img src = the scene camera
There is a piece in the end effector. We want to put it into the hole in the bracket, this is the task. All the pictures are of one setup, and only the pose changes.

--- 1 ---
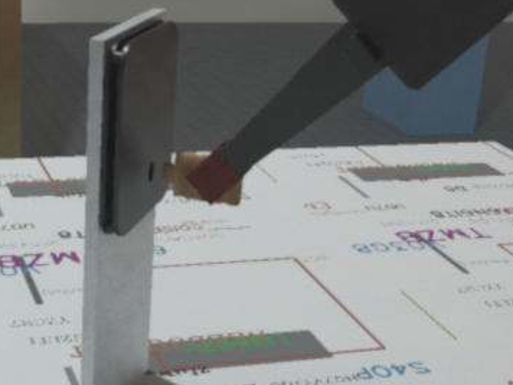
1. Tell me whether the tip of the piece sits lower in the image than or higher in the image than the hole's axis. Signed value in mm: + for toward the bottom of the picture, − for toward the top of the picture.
-0.7
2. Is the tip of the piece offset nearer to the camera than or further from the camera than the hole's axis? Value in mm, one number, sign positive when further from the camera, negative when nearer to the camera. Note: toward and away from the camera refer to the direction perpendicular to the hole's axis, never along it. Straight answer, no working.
-1.2
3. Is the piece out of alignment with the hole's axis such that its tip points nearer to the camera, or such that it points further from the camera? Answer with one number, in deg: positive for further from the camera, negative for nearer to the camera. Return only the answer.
1
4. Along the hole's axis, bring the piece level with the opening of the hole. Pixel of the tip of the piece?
(150, 169)

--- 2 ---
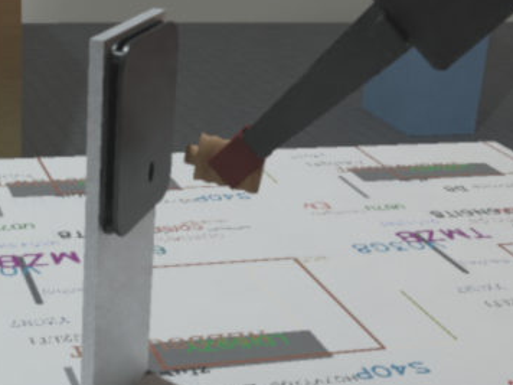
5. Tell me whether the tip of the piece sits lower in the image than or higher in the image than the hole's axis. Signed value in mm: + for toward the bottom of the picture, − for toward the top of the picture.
-9.2
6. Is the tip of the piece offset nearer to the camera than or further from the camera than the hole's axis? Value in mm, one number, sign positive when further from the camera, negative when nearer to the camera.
9.0
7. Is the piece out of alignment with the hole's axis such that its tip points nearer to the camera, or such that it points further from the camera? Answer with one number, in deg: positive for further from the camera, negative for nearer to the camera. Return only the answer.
-2
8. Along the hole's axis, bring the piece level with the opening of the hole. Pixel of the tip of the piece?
(160, 150)

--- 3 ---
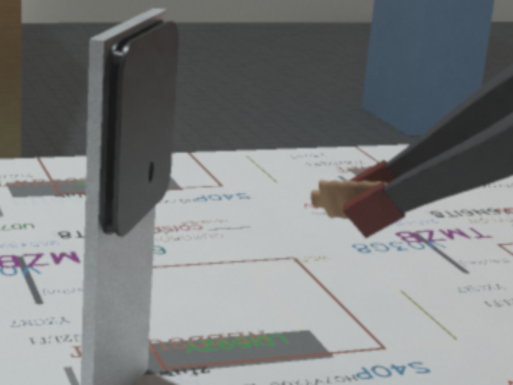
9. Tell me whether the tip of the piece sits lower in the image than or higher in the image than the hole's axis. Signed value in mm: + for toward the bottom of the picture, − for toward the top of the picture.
1.0
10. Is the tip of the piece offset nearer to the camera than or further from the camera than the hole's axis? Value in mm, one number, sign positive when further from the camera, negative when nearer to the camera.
1.5
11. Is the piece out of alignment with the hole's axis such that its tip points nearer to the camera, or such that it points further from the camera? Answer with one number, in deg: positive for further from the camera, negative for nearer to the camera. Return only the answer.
17
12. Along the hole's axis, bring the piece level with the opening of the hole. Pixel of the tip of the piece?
(151, 174)

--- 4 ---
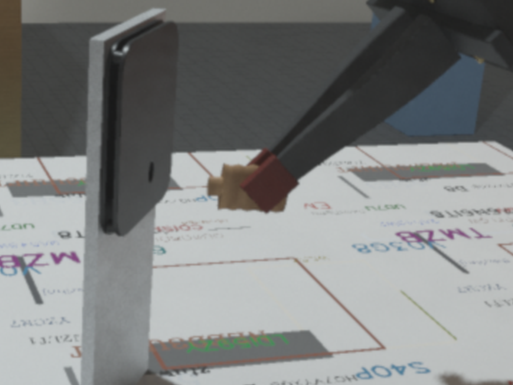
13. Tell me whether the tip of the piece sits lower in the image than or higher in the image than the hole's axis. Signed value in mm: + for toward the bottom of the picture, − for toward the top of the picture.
2.3
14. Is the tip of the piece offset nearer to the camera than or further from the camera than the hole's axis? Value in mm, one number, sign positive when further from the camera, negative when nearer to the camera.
-3.3
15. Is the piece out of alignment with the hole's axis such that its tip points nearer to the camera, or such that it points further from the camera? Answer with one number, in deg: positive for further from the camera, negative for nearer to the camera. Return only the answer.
-26
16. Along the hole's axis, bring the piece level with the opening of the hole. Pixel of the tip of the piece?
(148, 177)

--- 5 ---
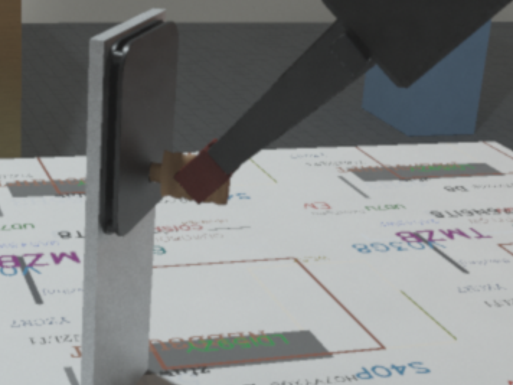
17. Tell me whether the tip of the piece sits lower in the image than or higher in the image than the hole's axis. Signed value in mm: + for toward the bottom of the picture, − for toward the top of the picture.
0.0
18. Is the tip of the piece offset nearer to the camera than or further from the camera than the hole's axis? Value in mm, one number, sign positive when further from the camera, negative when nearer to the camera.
0.0
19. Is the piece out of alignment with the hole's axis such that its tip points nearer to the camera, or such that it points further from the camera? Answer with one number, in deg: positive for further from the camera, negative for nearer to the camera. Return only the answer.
0
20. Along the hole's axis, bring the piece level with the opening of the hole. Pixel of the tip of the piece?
(151, 171)

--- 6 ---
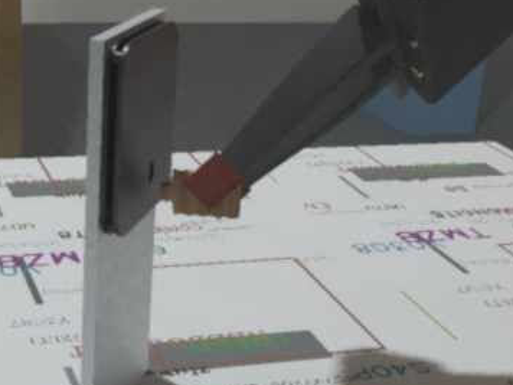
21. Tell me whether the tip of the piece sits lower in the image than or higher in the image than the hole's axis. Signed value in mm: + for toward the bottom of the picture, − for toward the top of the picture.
7.0
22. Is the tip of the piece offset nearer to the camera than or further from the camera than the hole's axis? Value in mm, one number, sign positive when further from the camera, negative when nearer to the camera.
4.1
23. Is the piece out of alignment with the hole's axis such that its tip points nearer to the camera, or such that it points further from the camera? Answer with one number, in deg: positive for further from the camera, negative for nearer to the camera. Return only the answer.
1
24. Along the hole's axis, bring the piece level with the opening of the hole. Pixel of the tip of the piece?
(151, 189)

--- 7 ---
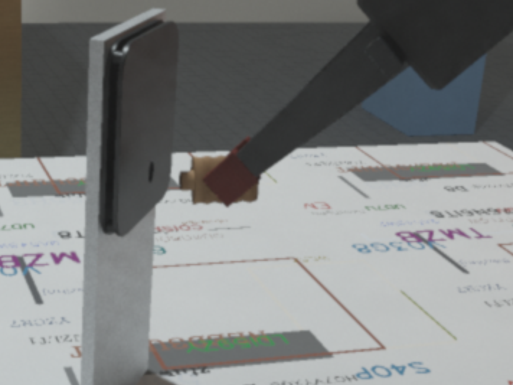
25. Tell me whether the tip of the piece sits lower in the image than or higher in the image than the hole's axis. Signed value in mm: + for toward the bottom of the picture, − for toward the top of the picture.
1.9
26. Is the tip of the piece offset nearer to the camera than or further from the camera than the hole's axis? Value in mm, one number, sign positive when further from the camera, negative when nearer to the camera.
0.5
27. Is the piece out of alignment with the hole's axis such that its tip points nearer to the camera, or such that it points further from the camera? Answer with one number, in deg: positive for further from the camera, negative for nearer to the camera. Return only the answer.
-31
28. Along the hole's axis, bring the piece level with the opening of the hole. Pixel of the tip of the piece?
(150, 176)

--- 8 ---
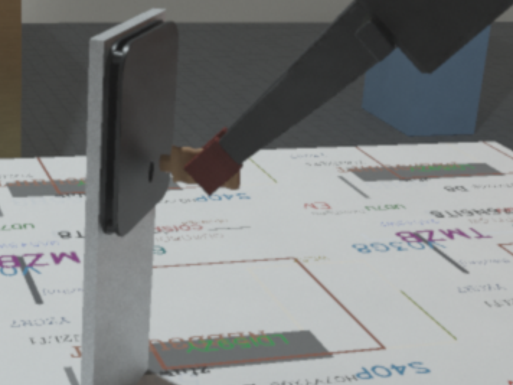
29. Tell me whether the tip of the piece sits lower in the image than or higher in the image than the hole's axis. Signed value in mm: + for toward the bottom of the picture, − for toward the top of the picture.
-4.2
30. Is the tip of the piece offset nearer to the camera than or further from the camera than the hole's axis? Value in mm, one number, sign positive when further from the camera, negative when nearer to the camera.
1.2
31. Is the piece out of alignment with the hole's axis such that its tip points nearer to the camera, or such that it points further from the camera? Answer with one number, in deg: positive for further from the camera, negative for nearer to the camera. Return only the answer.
-3
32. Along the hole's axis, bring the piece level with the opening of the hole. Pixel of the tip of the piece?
(153, 161)
